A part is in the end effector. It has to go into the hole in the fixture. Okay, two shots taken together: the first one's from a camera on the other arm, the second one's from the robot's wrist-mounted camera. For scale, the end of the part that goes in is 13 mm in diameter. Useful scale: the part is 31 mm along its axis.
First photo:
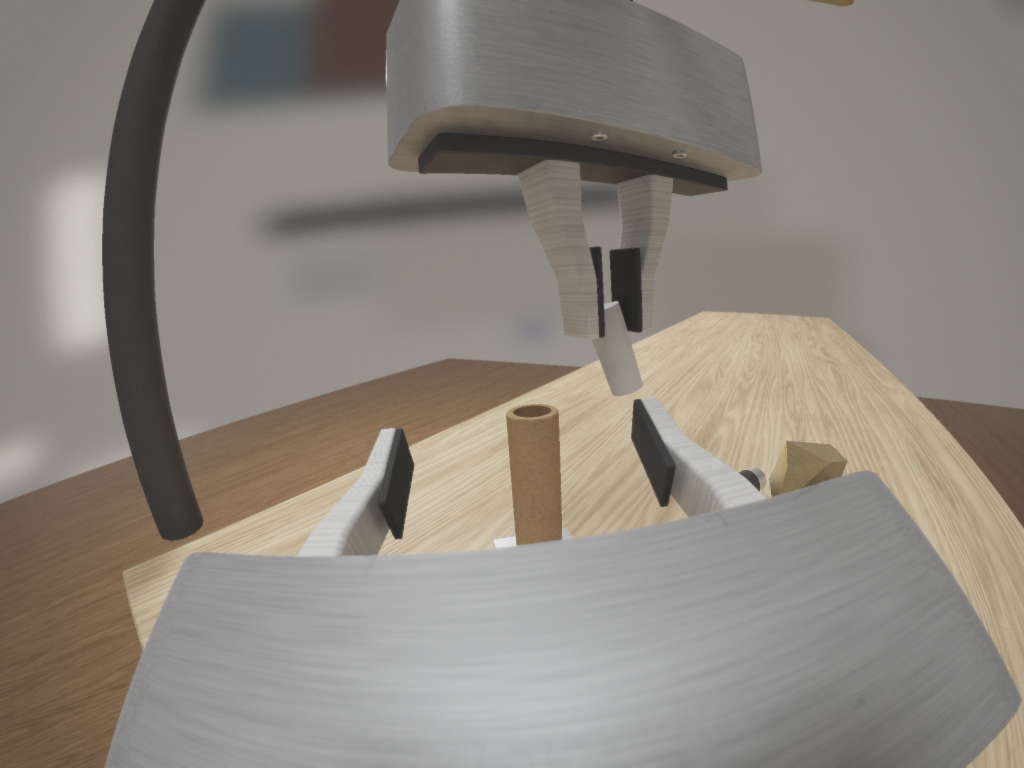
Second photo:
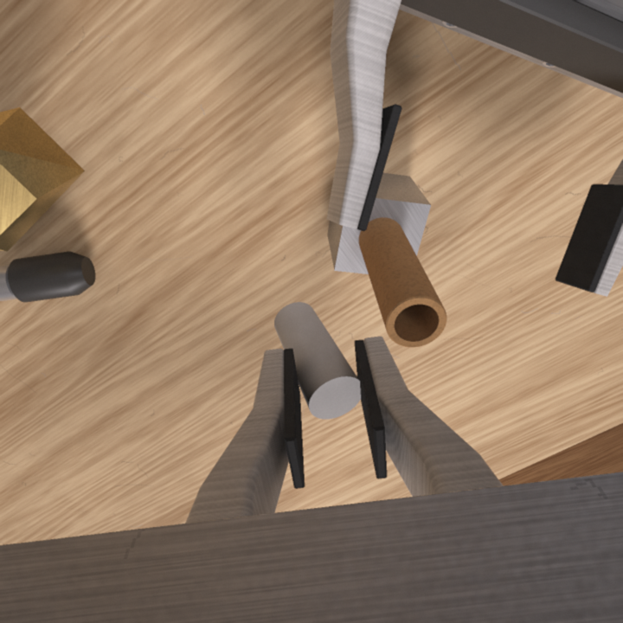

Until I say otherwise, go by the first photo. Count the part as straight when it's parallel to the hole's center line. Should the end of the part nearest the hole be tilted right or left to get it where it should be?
left

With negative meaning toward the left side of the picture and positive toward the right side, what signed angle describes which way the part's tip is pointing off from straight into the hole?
+17.3°

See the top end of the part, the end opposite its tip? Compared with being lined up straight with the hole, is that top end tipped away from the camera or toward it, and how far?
Toward the camera, 3.3 degrees.

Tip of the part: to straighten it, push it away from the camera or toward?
Toward

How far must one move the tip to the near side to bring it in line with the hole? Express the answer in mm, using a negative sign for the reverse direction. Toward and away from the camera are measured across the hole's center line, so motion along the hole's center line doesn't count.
13
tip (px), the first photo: (627, 388)
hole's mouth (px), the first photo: (532, 411)
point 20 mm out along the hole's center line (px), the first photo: (528, 354)
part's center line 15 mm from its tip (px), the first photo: (614, 351)
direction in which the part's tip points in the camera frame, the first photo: [0.37, 0.90, 0.23]
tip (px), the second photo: (294, 319)
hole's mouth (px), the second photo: (416, 323)
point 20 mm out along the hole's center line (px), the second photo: (434, 365)
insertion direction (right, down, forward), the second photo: [-0.05, -0.53, 0.84]
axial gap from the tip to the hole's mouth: 4 mm
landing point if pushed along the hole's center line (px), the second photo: (294, 312)
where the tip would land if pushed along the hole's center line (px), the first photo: (627, 398)

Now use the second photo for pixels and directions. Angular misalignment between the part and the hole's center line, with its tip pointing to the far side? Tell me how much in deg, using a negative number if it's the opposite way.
-9.4

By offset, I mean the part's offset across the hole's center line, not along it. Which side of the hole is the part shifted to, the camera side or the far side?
The camera side, 13 mm.
